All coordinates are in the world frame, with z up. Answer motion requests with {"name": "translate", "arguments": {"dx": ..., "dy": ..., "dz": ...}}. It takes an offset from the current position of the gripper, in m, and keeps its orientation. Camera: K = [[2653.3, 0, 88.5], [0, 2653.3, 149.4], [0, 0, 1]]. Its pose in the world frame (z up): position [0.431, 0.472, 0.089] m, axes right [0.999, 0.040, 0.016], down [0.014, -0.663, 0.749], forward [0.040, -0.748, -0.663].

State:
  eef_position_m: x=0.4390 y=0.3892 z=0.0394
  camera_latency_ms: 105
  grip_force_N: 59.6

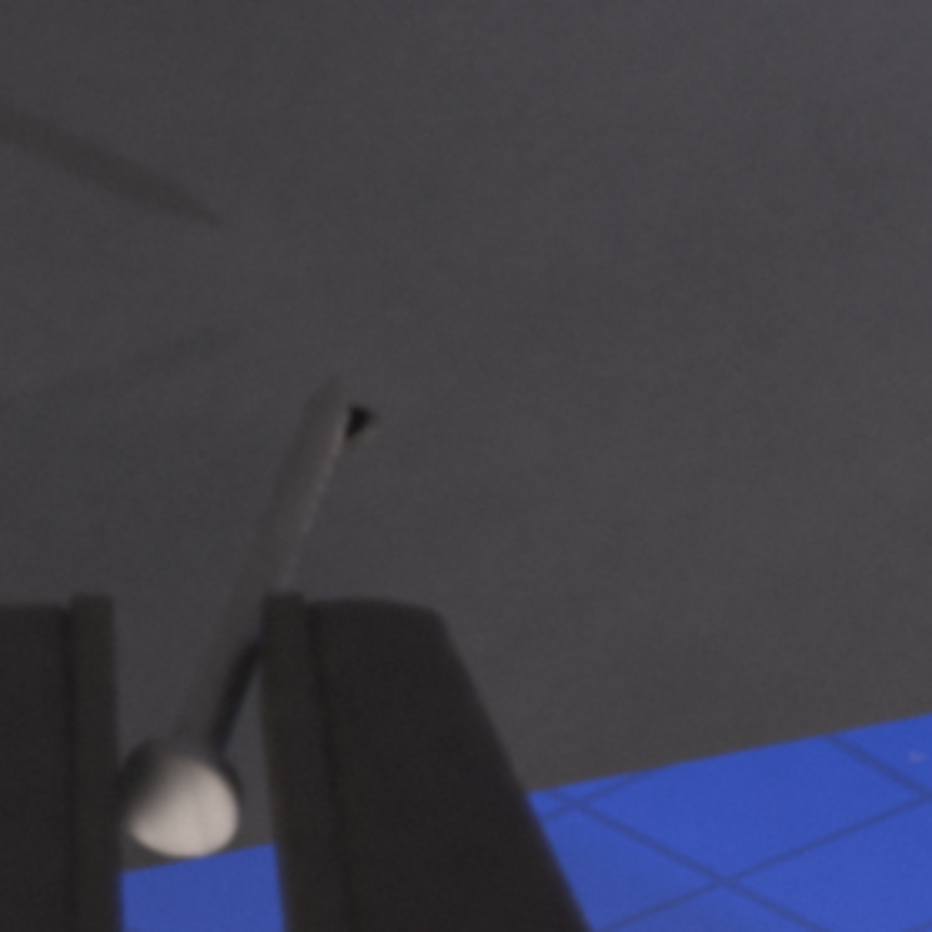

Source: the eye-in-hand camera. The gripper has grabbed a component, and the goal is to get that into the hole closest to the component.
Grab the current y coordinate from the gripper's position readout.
0.3892 m

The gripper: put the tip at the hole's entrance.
{"name": "translate", "arguments": {"dx": 0.0020, "dy": -0.0125, "dz": -0.0062}}
